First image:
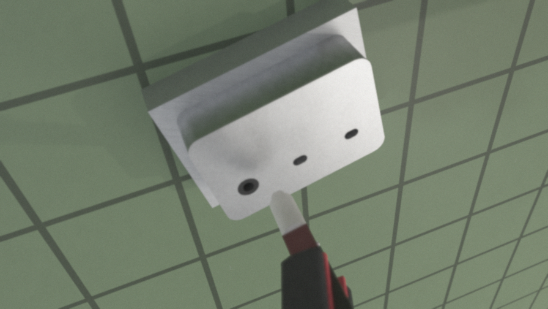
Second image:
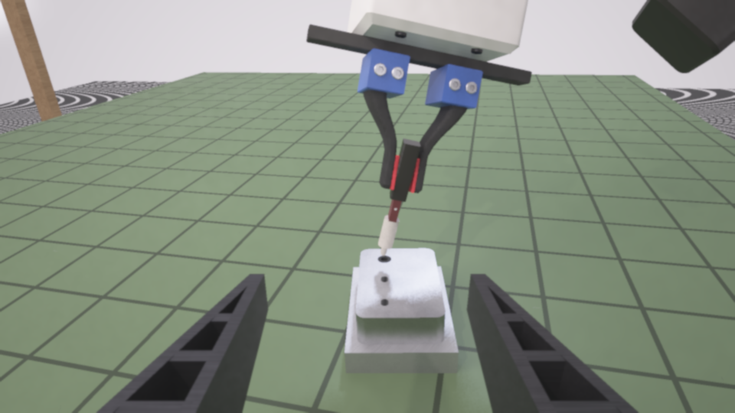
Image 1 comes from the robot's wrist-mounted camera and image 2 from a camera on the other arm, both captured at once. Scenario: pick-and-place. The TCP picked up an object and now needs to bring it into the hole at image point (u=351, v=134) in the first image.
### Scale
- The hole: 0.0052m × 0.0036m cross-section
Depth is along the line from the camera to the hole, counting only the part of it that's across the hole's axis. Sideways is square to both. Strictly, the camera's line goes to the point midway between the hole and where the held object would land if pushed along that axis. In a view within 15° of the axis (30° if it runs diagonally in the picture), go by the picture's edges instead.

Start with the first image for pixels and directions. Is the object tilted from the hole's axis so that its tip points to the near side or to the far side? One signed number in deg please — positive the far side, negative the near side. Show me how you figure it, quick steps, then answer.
Tip at [277, 194]
20 mm back along its center line: [295, 232]
If it were straight, that would be at [302, 242]
The difference has a component of 9.9 px to the near side
At about 2.07 px/mm, that's 9.9 / 2.07 = 4.8 mm
Its rear end leans asin(4.8 / 20) = 14° that way, so its tip points to the far side
Answer: 14
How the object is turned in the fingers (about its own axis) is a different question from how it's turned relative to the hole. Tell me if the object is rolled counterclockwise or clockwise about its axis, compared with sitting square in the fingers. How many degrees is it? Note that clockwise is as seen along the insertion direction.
clockwise, 8°
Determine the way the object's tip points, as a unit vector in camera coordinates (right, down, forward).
[-0.25, -0.47, 0.85]
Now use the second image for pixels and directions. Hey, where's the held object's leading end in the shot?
[382, 253]
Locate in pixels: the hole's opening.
[384, 302]
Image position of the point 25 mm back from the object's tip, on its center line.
[394, 210]
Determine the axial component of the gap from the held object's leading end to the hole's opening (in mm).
7.7 mm
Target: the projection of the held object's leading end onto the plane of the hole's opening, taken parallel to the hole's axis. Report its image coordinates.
[383, 266]
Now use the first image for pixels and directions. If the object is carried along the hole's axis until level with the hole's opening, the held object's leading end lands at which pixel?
[268, 177]
